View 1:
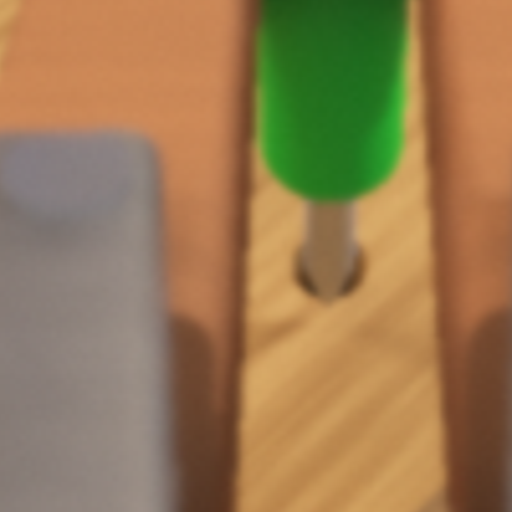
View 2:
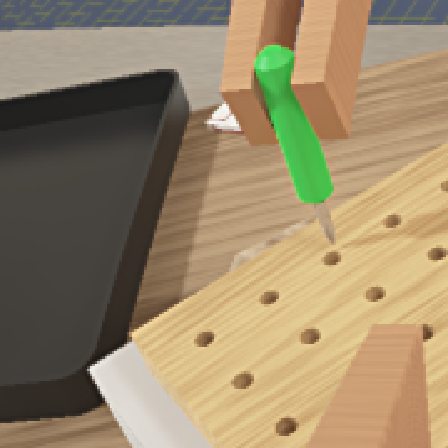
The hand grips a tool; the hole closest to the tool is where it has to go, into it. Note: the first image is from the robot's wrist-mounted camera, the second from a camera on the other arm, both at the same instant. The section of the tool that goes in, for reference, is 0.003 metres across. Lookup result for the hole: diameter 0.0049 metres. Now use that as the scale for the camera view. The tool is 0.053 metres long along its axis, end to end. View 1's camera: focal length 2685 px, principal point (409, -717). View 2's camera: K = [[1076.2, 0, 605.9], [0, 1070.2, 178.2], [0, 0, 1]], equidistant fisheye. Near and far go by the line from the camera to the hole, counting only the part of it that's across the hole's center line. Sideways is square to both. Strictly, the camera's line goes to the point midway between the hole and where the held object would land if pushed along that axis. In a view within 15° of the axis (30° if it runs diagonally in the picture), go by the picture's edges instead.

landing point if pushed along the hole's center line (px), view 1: (328, 315)
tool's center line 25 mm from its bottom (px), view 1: (333, 40)

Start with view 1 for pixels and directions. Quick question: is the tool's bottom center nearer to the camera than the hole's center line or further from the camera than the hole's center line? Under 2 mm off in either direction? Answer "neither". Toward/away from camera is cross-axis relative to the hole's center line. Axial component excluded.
nearer

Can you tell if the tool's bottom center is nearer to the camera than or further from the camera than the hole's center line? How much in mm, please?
nearer, 3.5 mm
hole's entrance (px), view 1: (329, 265)
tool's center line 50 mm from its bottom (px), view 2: (274, 63)
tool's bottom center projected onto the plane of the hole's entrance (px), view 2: (334, 248)
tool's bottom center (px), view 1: (328, 304)

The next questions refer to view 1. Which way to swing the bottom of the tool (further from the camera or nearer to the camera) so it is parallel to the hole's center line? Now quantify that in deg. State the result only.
further, 1°
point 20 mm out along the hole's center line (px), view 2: (310, 190)
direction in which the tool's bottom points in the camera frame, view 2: [0.09, 0.78, 0.62]
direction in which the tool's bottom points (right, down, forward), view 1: [-0.03, 0.81, 0.58]
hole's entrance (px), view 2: (331, 258)
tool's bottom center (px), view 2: (333, 244)

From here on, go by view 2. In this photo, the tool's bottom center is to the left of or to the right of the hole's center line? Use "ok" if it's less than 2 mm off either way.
ok

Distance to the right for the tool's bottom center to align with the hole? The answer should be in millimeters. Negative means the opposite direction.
-1.3
